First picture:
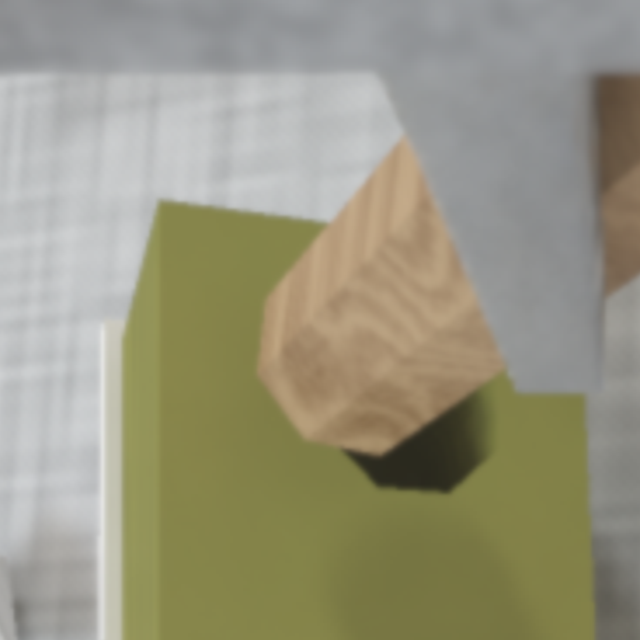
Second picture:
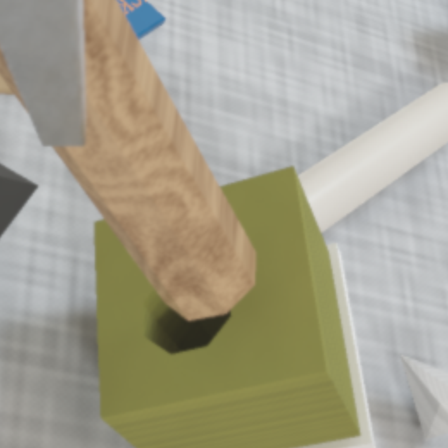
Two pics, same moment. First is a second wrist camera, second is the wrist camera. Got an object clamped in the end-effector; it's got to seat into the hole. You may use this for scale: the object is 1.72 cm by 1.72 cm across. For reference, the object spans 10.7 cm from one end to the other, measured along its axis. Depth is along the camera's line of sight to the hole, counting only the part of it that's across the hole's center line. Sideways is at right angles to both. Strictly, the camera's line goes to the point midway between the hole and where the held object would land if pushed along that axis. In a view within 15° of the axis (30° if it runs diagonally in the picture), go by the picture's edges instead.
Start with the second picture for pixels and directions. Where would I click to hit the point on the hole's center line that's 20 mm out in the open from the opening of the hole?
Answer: (147, 258)
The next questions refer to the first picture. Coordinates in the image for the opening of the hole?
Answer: (412, 407)
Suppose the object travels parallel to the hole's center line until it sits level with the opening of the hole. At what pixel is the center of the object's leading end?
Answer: (332, 395)
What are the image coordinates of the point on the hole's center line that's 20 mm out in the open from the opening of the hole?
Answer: (465, 328)
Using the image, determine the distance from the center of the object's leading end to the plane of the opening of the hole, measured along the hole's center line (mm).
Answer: 9.7 mm
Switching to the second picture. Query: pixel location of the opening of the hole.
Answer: (185, 309)
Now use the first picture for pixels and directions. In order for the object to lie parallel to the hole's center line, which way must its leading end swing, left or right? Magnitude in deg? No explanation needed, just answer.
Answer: Right, 3°
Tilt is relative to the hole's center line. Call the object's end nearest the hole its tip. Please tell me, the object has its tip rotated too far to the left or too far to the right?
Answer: Too far to the left.
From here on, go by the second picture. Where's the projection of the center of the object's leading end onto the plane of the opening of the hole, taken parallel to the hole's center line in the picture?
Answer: (225, 301)
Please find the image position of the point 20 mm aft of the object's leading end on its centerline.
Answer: (165, 207)
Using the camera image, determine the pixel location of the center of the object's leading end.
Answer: (209, 277)
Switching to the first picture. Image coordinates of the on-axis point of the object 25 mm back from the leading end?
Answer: (433, 285)
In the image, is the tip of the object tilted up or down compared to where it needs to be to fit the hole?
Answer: up
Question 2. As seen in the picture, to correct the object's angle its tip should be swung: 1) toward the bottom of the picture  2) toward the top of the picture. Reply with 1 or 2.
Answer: 1
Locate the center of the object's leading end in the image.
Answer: (353, 357)
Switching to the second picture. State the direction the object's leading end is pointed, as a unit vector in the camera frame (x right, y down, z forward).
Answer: [0.42, 0.52, 0.74]
